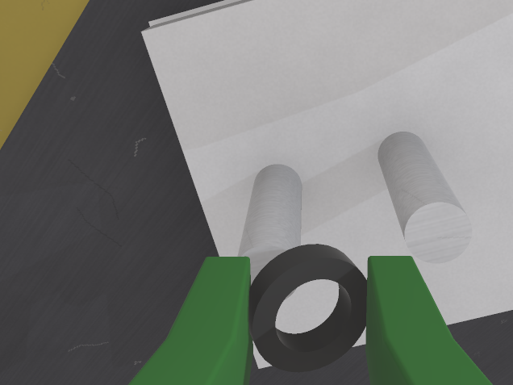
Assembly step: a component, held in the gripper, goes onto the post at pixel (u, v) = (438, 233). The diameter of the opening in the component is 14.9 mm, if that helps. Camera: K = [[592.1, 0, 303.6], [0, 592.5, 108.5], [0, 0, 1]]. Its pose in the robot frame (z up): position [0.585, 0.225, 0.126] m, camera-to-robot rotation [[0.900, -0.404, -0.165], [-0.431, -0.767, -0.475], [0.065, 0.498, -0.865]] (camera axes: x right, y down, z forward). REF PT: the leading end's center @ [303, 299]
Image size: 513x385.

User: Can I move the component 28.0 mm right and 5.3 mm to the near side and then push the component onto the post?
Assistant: Not yet. Tilt the component's tail end 20° left and 5° to the near side, pivoting on its leading end. Then make that move, and slide it straight on.
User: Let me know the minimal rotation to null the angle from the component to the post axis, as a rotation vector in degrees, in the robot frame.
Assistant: [-9, -18, 5]
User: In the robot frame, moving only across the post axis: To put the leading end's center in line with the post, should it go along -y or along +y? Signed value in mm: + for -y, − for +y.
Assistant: 1.8
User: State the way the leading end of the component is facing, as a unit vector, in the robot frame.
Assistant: [-0.36, -0.08, -0.93]
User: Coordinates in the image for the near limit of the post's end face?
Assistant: [433, 202]
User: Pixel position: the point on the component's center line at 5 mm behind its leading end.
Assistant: [312, 313]
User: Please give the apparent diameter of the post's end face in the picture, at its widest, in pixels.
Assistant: 68 px
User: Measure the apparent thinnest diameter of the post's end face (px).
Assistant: 60 px
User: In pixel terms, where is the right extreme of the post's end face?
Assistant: [471, 227]
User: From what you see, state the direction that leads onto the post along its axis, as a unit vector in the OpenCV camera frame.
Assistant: [0.00, -0.26, 0.96]
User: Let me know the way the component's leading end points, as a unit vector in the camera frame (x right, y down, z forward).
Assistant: [-0.35, -0.25, 0.90]
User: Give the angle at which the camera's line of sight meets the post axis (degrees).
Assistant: 30°
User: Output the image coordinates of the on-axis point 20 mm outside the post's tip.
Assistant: [464, 290]
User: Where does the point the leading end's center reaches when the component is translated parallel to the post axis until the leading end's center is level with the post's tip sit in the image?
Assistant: [303, 282]
